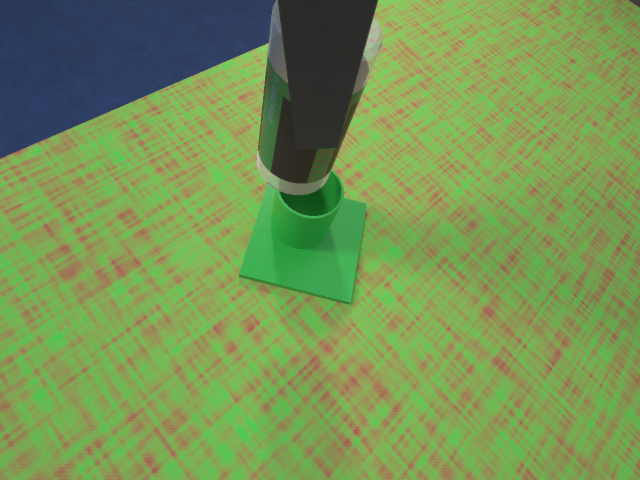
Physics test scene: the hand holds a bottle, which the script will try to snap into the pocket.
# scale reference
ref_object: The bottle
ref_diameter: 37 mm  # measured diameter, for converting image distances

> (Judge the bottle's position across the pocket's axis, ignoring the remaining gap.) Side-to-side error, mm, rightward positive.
-12 mm
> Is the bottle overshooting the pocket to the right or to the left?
left
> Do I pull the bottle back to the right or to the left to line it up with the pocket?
right
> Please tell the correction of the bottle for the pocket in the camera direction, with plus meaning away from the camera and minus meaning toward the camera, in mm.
+11 mm
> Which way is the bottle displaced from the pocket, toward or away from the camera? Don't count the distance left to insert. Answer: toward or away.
toward
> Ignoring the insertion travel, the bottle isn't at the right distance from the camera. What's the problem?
It's too close to the camera.
